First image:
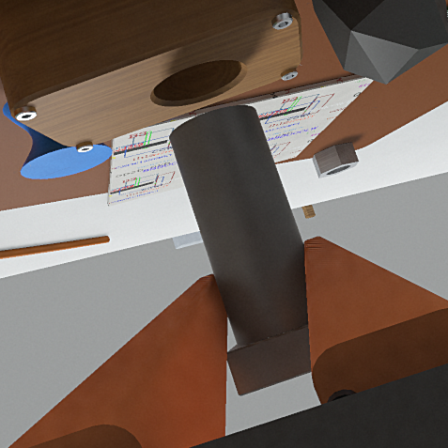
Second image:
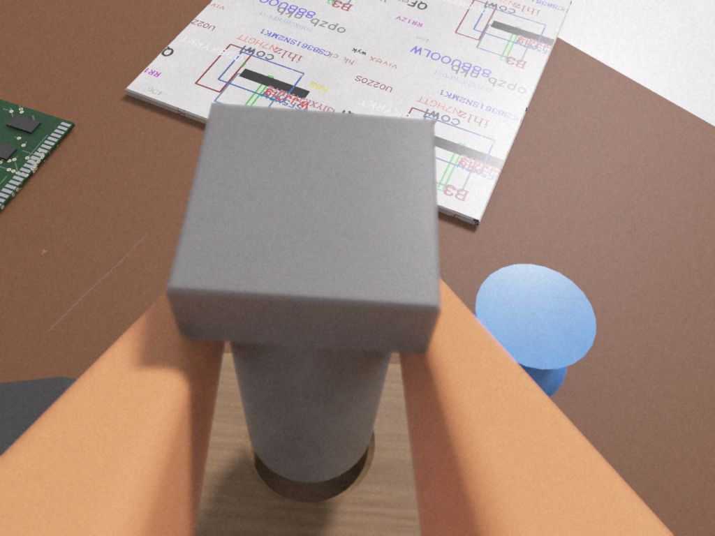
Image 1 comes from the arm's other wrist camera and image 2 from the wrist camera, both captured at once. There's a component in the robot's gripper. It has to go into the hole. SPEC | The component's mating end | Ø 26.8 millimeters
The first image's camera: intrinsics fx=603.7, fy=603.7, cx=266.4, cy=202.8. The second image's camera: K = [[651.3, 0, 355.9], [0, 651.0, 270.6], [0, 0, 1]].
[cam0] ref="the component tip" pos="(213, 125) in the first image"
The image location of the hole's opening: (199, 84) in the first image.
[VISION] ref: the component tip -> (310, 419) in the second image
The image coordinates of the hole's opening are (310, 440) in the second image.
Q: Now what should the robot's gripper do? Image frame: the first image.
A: It's lined up and straight, so guide it straight in.
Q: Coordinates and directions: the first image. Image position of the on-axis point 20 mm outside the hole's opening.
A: (220, 147)
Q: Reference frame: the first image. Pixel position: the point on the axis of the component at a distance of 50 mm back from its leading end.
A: (268, 287)
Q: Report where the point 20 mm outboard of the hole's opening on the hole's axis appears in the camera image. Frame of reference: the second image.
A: (311, 407)
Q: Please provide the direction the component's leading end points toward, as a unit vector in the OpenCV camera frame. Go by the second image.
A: [-0.06, 0.56, 0.83]
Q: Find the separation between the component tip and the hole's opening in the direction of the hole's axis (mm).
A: 13.1 mm
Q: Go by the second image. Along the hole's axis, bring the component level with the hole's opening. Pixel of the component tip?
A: (310, 439)
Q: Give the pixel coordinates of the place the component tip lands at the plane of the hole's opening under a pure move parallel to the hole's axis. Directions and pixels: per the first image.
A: (199, 84)
